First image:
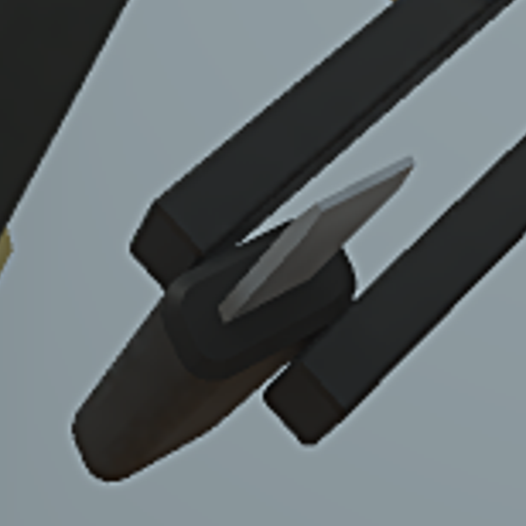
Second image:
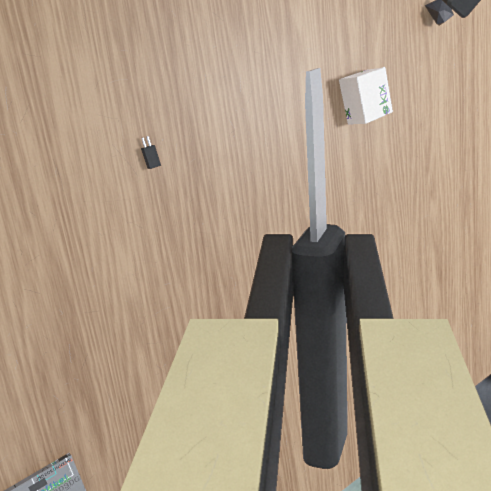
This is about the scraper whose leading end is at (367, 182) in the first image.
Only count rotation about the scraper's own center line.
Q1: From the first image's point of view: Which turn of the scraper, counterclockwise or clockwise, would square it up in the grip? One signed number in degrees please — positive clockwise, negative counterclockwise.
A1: -15

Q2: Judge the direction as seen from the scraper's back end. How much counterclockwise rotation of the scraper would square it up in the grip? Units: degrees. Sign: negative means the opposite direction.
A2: -15
